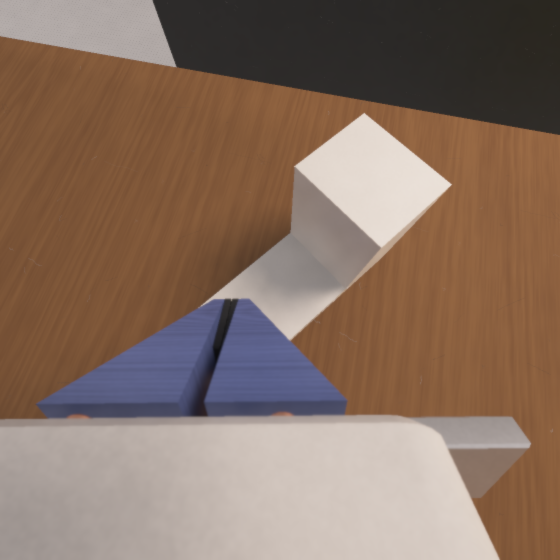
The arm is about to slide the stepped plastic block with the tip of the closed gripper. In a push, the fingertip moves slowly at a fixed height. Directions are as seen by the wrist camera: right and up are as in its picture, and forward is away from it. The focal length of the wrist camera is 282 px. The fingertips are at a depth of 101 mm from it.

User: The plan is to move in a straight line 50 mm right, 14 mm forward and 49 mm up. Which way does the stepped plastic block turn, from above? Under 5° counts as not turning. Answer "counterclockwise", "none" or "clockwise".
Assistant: none

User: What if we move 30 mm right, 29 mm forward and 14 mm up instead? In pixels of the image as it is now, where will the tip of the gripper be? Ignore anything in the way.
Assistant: (308, 274)

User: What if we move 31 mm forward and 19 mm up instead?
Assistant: (244, 264)

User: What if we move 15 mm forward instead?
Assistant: (239, 306)

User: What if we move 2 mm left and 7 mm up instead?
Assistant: (229, 291)
